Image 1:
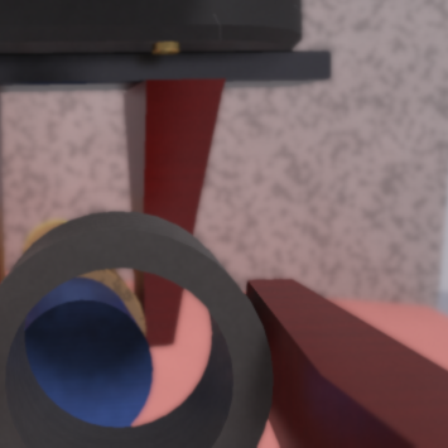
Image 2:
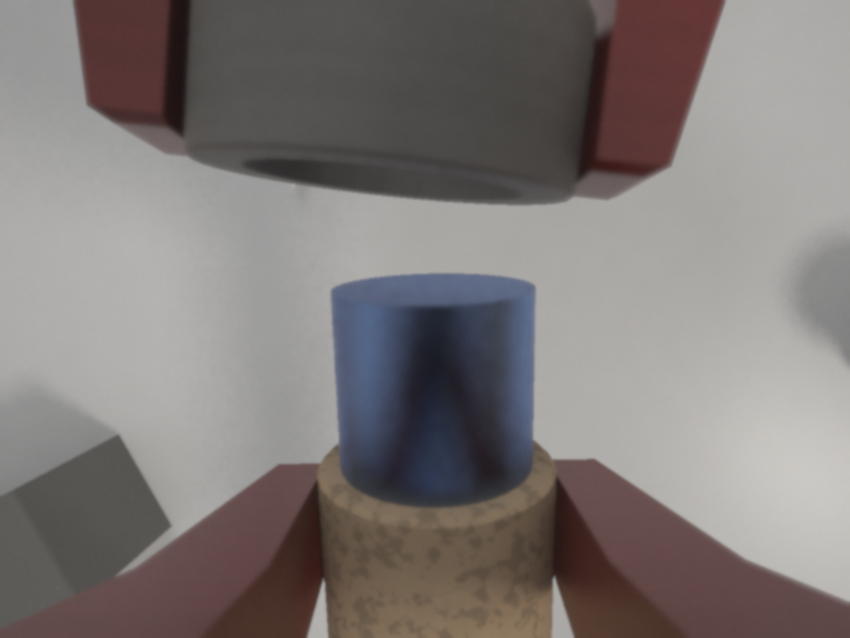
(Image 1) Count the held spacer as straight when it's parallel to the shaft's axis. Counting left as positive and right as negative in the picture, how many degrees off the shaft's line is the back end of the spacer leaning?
8.1°

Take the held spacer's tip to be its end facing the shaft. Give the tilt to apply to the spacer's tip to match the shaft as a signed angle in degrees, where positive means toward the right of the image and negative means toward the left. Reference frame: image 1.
-8.1°

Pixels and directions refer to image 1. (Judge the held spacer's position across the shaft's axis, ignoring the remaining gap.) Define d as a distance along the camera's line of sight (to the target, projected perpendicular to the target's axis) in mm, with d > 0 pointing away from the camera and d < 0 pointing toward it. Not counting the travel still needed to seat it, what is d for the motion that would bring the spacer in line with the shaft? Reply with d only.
7

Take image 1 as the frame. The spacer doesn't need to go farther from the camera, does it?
Yes, it does.

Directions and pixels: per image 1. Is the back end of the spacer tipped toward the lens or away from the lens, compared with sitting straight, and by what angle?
Away from the lens, 2.8°

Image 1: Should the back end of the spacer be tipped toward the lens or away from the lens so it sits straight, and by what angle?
Toward the lens, 2.8°

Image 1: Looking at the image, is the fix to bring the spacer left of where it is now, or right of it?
The fix is to bring it left.
